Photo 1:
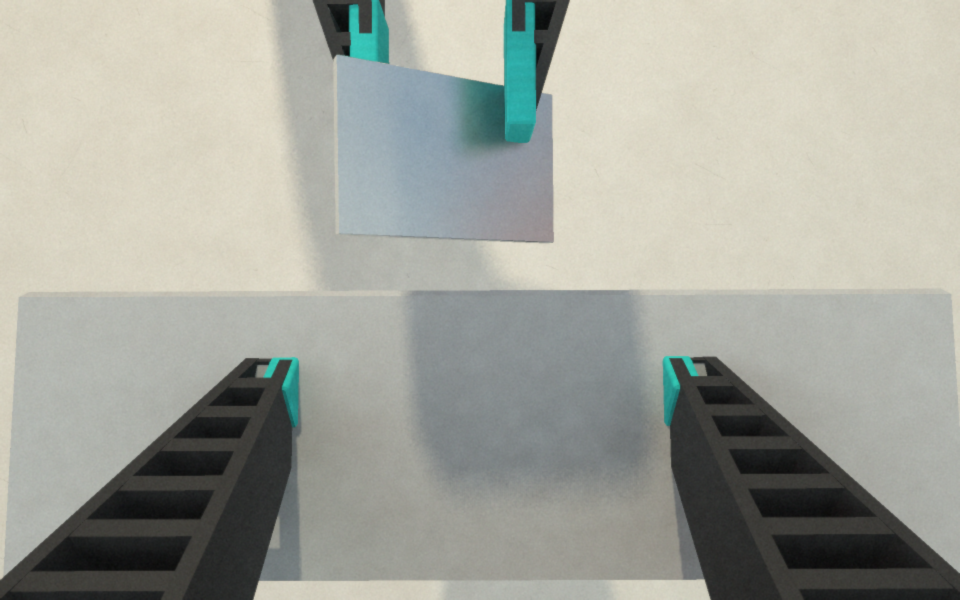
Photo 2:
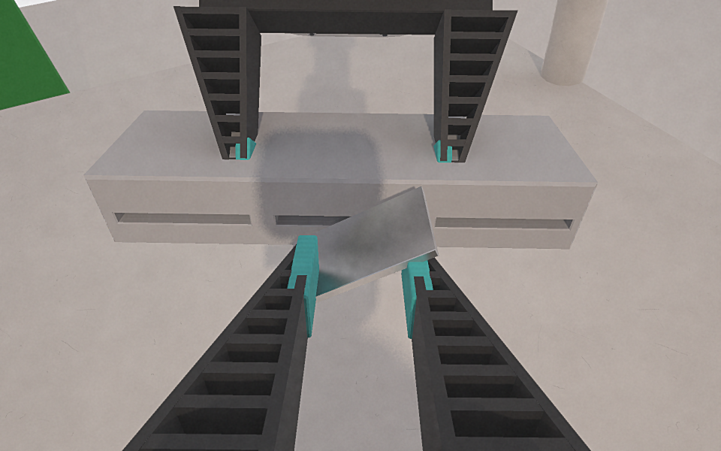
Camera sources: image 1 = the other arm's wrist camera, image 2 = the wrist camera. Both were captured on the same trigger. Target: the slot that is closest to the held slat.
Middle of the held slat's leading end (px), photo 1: [454, 239]
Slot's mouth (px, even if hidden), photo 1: [480, 297]
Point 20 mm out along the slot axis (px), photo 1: [480, 215]
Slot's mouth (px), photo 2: [342, 221]
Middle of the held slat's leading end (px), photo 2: [356, 217]
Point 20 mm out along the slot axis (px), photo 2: [340, 255]
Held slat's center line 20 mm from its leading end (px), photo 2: [355, 251]
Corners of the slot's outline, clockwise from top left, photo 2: [274, 216], [410, 218], [409, 227], [275, 225]
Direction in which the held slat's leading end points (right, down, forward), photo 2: [0.01, -0.57, 0.82]
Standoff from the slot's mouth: 12.0 mm
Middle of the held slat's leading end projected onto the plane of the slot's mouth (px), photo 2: [357, 198]
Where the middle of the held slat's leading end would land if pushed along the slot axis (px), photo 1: [454, 293]
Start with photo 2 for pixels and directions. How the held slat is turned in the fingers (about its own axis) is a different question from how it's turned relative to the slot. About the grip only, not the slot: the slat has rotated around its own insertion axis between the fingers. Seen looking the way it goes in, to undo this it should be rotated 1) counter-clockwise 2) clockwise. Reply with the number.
2
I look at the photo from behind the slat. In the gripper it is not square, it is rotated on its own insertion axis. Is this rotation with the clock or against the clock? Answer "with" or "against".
against
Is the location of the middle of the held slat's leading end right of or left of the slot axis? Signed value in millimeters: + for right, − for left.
+5.2
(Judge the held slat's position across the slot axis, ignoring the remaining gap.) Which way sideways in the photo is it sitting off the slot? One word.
right
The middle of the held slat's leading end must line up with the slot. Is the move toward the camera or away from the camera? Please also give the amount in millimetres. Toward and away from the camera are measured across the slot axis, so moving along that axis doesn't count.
Away, 12.0 mm
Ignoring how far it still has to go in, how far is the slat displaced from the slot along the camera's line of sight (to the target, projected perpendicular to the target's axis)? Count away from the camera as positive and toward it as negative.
-12.0 mm
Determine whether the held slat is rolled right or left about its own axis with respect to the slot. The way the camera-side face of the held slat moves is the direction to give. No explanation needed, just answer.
Left
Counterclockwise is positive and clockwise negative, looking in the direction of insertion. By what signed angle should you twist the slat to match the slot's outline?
-28.1°
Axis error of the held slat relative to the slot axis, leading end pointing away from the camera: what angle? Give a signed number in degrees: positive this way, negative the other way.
+4.6
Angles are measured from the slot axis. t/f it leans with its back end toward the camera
true
